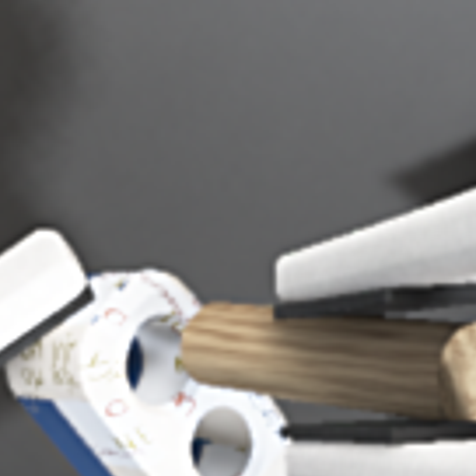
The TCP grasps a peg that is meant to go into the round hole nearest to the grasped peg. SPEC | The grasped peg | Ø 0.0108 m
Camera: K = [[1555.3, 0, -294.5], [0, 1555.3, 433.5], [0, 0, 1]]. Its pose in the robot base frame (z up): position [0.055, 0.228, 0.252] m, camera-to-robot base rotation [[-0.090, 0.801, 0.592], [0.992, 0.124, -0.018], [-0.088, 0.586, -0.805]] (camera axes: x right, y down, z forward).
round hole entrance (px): (164, 364)

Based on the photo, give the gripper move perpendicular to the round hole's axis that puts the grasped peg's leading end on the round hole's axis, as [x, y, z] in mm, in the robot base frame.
[1.7, -2.5, 2.7]
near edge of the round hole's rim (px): (130, 364)

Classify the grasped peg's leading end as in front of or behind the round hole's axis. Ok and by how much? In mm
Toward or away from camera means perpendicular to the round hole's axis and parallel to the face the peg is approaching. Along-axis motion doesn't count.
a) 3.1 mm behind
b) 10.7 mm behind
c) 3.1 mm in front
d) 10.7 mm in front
a

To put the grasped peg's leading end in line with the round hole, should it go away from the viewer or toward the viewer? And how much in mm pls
3.1 mm toward
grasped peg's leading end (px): (213, 345)
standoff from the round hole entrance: 5.4 mm
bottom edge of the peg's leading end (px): (210, 387)

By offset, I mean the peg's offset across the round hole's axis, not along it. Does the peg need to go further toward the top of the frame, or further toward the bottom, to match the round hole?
Further toward the bottom

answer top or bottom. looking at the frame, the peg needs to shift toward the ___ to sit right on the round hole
bottom
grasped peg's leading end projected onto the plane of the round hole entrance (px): (184, 344)

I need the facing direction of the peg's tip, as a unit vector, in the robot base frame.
[0.46, -0.45, -0.76]

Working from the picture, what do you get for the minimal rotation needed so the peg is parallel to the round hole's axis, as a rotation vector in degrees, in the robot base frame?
[0, -4, 2]

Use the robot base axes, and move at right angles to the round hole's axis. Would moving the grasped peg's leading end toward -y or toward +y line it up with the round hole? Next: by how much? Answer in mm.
2.5 mm -y
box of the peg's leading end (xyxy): [180, 302, 246, 387]
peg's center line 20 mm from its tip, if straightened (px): (337, 347)
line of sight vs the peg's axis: 43°
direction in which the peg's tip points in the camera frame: [-0.42, -0.13, 0.90]

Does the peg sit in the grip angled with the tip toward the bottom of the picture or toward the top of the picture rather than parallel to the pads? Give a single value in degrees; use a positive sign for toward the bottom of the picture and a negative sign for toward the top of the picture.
-8
